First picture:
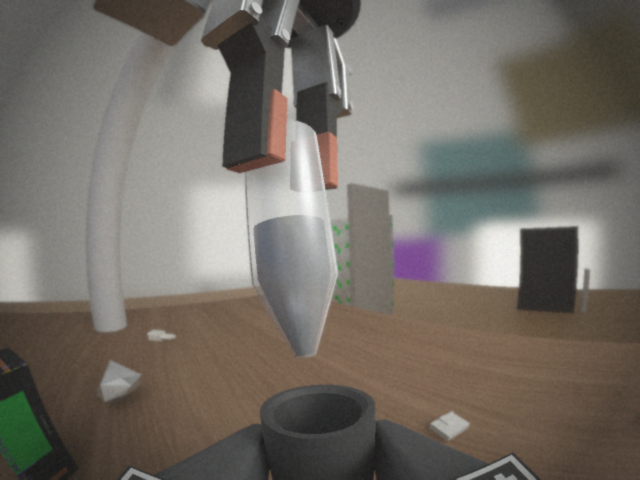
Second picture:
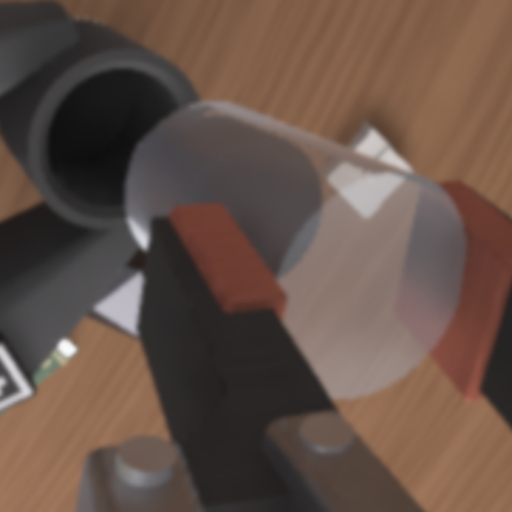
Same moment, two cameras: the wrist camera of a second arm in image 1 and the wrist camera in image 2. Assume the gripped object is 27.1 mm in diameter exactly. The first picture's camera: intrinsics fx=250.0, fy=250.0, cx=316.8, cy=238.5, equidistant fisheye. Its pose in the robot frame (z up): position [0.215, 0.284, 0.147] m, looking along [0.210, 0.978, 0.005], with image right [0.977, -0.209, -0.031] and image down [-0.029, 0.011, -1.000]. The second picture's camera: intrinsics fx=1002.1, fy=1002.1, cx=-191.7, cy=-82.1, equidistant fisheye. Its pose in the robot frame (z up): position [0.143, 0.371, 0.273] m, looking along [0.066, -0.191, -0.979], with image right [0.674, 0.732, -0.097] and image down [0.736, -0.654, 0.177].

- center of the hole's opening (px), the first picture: [317, 406]
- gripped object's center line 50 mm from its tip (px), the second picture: [280, 232]
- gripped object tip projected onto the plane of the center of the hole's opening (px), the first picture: [309, 404]
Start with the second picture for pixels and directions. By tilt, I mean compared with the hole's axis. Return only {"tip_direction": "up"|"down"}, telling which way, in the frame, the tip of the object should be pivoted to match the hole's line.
{"tip_direction": "up"}
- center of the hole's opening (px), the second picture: [119, 141]
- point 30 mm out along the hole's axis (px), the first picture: [310, 319]
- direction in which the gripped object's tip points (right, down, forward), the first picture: [0.13, 0.97, -0.20]
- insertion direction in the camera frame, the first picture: [0.06, 0.99, -0.16]
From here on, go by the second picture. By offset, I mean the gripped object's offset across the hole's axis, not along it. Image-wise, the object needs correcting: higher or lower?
Lower
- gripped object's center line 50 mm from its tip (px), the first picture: [286, 202]
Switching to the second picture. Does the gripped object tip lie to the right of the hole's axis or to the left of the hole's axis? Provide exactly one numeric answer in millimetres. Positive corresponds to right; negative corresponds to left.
0
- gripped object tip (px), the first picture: [305, 354]
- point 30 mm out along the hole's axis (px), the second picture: [173, 191]
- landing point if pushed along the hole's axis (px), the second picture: [120, 126]
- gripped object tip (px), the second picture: [152, 153]
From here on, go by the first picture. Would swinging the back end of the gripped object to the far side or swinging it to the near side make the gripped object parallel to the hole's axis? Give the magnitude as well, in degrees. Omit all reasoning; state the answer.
near side, 2.7°
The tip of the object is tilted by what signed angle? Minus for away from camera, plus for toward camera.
+2.7°
